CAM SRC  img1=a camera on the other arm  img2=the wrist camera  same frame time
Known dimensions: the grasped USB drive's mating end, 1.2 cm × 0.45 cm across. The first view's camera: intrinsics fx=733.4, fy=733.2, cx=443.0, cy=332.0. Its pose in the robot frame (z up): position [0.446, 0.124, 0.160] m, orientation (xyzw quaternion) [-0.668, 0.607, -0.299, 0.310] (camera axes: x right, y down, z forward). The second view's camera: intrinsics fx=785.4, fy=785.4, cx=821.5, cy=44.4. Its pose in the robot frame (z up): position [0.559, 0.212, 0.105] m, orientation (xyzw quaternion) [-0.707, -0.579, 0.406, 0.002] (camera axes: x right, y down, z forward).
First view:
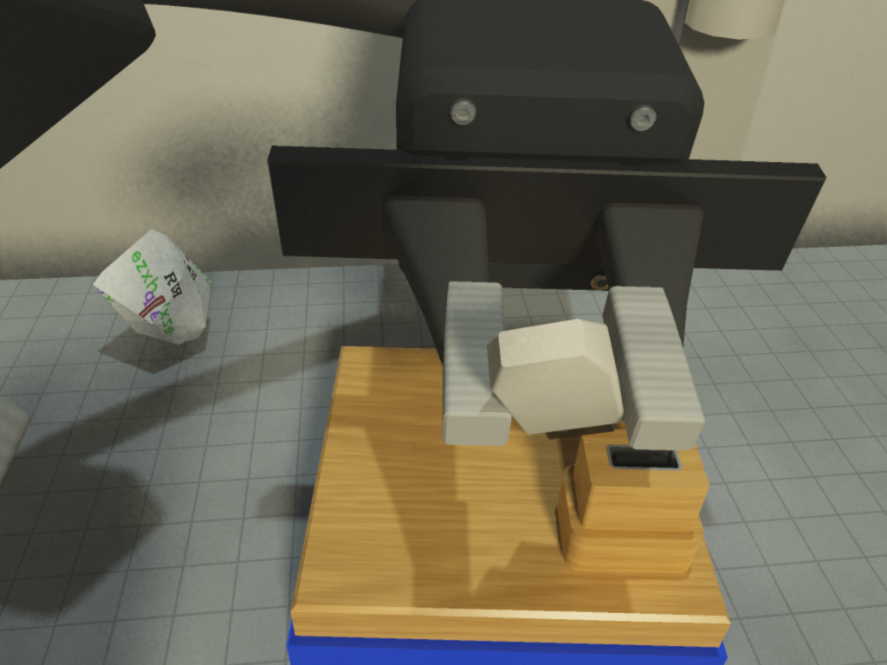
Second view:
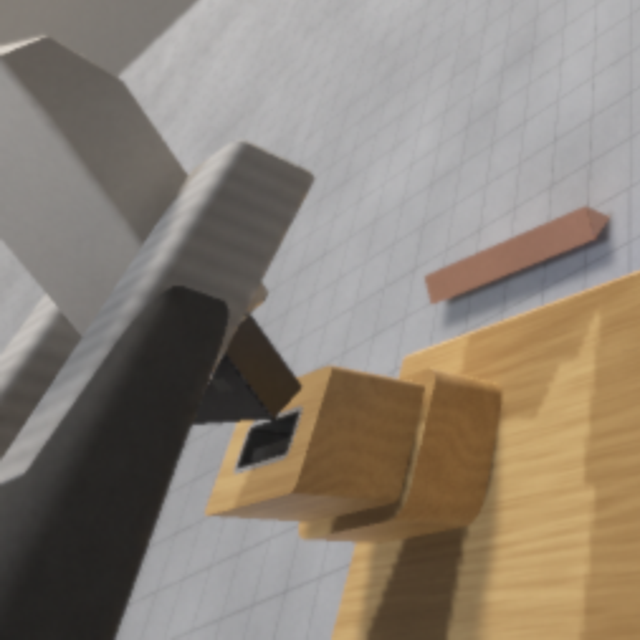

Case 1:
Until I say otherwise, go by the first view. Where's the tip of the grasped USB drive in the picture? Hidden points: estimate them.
[579, 423]
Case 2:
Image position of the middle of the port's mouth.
[643, 457]
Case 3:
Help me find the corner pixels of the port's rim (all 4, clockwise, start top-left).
[608, 446], [673, 448], [679, 468], [612, 466]
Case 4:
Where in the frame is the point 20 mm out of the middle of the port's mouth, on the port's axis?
[666, 380]
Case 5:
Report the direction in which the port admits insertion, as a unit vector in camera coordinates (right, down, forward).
[-0.02, 0.78, 0.63]
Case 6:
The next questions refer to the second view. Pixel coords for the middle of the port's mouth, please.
[268, 440]
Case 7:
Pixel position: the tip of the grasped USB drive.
[248, 407]
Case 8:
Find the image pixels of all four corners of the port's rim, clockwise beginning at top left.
[250, 427], [301, 409], [286, 454], [235, 470]
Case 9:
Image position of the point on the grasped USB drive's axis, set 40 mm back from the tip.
[16, 102]
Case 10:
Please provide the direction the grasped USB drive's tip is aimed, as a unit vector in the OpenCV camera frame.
[0.26, 0.89, 0.38]
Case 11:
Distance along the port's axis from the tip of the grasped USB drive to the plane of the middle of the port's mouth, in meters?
0.009 m
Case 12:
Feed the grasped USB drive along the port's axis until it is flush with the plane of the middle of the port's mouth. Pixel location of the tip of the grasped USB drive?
[326, 419]
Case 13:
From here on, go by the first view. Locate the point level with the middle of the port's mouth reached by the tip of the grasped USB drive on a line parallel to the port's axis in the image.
[573, 456]
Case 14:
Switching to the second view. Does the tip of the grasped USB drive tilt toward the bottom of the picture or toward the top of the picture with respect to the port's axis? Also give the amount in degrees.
down, 33 degrees
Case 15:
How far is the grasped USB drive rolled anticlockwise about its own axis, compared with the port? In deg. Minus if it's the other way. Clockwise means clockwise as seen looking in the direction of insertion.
1
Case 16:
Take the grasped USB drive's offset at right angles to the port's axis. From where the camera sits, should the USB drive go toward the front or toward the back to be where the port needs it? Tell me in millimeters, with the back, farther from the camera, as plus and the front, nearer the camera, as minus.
+13 mm
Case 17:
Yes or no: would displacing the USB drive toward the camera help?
No
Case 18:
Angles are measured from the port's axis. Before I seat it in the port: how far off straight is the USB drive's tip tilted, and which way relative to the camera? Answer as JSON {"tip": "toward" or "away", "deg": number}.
{"tip": "away", "deg": 12}
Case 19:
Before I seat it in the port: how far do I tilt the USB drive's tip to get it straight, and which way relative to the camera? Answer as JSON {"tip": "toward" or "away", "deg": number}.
{"tip": "toward", "deg": 12}
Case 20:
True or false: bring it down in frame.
True
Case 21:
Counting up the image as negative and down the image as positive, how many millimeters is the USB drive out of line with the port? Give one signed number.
-3 mm
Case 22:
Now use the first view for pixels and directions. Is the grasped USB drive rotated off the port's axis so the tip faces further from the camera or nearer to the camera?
further
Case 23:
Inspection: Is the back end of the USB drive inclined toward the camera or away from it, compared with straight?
The back end is inclined 34° toward the camera.
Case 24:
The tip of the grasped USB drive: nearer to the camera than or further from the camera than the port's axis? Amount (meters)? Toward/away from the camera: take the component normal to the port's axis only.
nearer, 0.005 m
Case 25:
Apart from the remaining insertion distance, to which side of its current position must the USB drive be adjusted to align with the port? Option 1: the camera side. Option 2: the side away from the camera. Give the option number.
2
